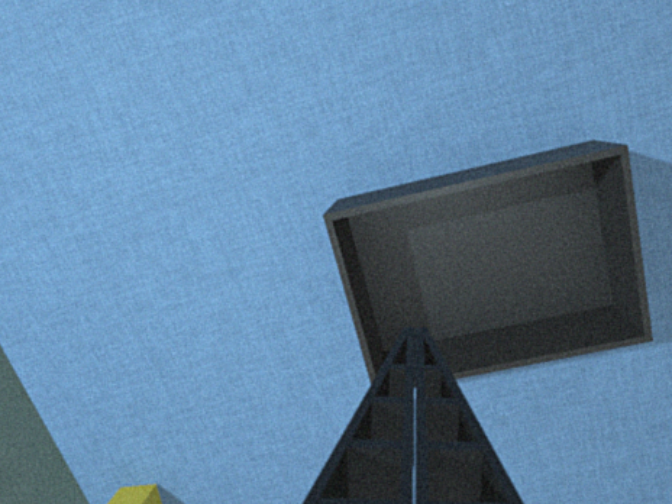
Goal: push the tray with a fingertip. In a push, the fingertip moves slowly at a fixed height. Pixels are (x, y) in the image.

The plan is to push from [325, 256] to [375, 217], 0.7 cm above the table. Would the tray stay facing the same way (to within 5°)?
No
